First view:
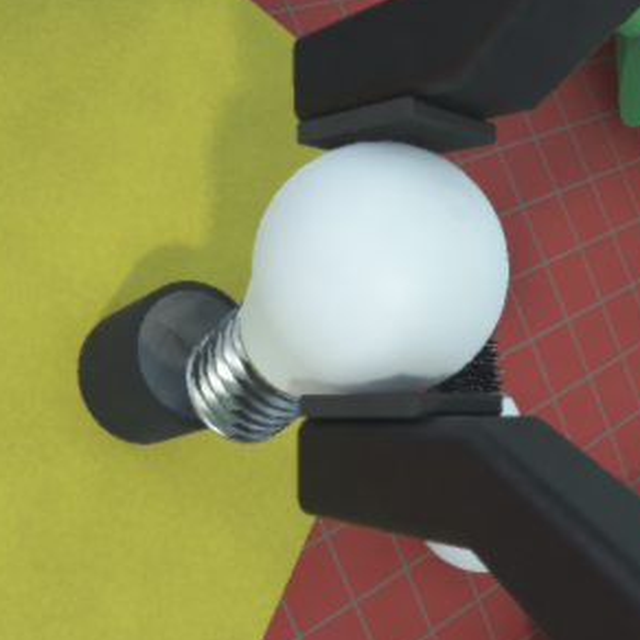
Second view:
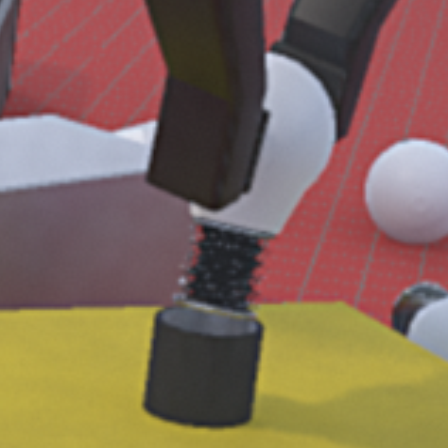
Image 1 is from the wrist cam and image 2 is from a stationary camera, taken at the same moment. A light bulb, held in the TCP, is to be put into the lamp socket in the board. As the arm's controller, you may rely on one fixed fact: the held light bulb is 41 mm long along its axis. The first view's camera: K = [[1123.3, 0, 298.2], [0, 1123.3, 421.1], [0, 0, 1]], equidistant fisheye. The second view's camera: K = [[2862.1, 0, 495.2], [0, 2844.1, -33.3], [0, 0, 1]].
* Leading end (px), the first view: (236, 390)
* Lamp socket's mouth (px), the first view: (196, 353)
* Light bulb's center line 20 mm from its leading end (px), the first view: (328, 312)
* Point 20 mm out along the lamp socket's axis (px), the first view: (289, 316)
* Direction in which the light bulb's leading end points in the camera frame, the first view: [-0.51, 0.37, 0.78]
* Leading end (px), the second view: (214, 311)
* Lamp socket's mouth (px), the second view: (209, 321)
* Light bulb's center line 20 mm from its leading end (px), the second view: (243, 187)
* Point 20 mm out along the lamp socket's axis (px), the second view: (226, 200)
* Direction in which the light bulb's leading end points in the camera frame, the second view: [-0.22, 0.97, -0.09]
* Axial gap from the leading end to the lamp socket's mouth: 3.3 mm
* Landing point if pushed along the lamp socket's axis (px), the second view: (211, 331)
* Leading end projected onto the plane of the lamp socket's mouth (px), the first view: (222, 395)

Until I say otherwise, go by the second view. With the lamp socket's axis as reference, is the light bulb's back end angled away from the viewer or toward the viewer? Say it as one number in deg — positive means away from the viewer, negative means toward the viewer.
13

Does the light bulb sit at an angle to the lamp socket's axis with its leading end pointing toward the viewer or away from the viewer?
Toward

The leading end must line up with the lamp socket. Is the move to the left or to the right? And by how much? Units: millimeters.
0.5 mm left

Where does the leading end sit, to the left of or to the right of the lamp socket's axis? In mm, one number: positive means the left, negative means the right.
-0.5

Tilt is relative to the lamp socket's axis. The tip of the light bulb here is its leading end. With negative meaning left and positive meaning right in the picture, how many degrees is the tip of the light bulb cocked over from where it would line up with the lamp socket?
-6°

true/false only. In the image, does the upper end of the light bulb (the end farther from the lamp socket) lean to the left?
false

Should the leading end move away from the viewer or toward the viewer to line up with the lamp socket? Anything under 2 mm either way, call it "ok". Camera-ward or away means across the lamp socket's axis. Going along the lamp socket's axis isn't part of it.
Away

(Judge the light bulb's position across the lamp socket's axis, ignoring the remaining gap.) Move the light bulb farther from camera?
Yes

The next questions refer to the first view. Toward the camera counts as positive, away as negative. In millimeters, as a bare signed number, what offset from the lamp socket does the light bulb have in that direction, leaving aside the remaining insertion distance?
-1.4

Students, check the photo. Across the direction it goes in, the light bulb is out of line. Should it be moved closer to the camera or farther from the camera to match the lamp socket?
Closer
